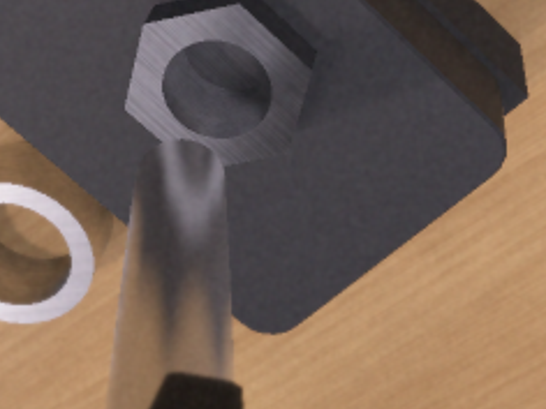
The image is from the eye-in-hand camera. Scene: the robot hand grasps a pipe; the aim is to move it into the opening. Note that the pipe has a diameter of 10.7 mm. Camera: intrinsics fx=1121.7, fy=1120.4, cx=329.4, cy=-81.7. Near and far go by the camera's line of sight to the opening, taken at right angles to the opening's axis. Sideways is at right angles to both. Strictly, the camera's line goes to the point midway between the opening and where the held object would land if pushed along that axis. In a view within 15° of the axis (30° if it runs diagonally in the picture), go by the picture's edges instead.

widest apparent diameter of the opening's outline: 111 px
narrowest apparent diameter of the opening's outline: 96 px
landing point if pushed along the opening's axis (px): (198, 133)

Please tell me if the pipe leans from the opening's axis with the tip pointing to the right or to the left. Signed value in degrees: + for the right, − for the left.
-8

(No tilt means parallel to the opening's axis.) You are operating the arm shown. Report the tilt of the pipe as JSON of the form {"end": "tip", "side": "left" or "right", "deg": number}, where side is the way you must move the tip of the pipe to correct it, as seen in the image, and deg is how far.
{"end": "tip", "side": "right", "deg": 8}
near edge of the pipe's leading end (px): (193, 140)
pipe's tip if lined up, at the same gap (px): (200, 135)
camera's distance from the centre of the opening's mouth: 14.4 cm
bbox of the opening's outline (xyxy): [162, 40, 271, 138]
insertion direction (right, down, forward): [0.09, -0.35, 0.93]
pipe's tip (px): (180, 181)

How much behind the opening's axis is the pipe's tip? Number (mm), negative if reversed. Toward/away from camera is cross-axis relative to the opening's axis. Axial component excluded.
+7

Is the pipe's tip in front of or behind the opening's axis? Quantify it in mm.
behind, 7 mm
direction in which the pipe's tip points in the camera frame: [-0.11, -0.21, 0.97]

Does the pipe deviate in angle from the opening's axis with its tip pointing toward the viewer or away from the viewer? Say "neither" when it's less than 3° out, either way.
away

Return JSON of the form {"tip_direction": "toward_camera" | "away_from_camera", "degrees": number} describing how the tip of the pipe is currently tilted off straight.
{"tip_direction": "away_from_camera", "degrees": 12}
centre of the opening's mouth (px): (216, 90)
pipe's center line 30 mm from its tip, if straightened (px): (112, 360)
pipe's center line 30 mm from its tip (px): (174, 321)
